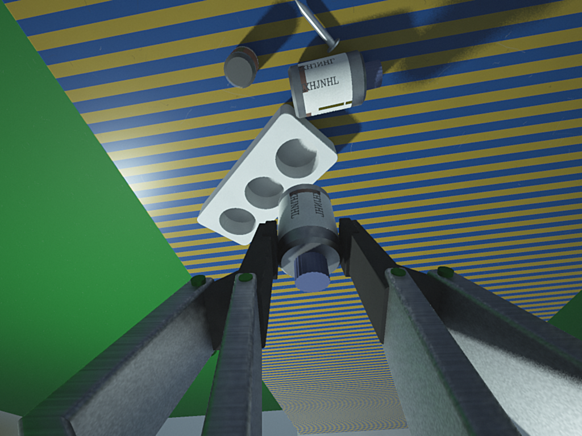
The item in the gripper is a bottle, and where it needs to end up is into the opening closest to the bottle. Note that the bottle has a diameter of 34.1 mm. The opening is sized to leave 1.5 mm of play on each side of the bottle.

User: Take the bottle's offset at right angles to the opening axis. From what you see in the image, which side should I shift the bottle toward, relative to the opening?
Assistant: The left
